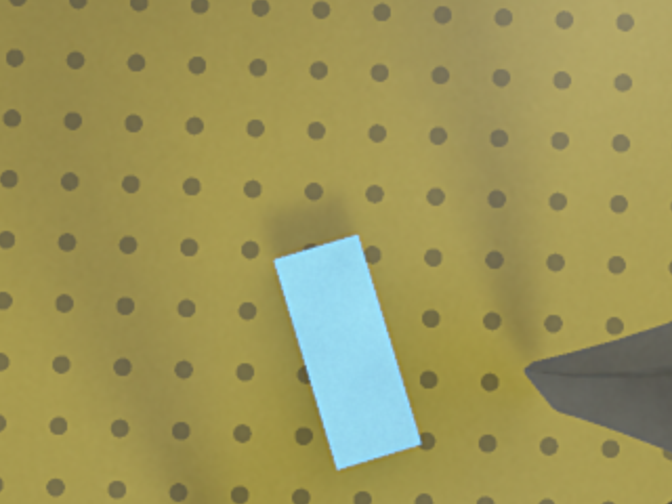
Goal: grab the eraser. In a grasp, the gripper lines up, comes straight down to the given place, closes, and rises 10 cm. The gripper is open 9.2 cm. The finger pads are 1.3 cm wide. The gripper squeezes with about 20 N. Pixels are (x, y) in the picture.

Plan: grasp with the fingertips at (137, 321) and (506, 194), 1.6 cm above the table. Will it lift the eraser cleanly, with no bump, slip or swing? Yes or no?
No
